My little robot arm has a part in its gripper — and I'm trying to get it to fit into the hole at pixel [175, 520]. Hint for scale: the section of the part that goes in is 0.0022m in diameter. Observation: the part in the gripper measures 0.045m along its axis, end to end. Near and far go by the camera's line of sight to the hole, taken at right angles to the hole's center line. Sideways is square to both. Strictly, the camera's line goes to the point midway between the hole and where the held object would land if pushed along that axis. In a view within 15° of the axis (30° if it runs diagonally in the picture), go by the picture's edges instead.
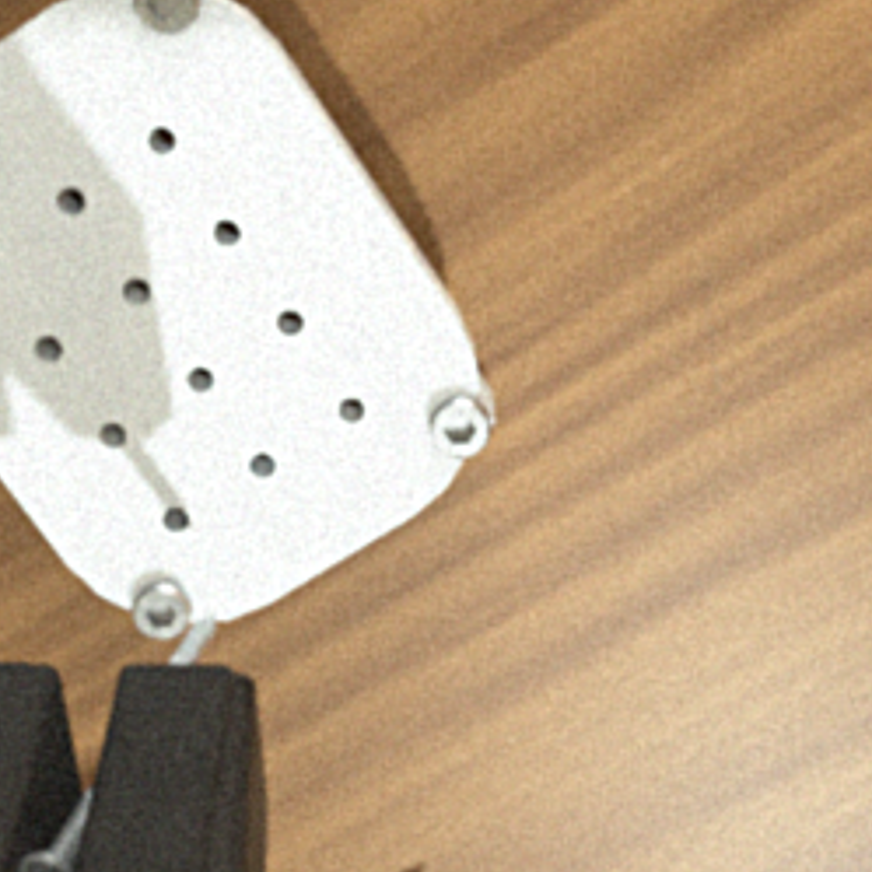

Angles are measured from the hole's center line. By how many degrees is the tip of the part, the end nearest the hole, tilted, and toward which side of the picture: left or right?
7° to the right
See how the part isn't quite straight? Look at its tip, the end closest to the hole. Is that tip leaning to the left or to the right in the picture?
Right
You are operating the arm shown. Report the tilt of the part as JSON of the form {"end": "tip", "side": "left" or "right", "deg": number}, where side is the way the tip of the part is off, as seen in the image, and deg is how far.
{"end": "tip", "side": "right", "deg": 7}
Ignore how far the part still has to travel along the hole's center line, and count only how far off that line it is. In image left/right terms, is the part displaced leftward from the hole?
No
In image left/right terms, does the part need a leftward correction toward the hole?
Yes
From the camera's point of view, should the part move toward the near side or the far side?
Toward the near side.
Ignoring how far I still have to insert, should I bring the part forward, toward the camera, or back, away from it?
I should bring it forward.
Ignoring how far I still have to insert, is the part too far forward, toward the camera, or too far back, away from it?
It's too far back.
